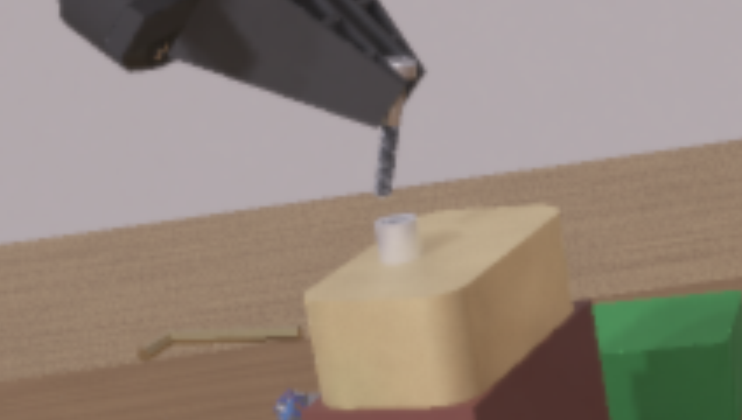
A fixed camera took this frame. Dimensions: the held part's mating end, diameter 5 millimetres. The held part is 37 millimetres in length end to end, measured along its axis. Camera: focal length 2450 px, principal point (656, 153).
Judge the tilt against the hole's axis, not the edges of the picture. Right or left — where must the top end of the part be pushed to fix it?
It must be pushed to the left.
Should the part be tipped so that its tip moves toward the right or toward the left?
Its tip should move toward the right.
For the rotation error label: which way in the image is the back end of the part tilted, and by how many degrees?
Right, 16°
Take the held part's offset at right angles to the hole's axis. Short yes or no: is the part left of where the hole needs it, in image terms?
Yes
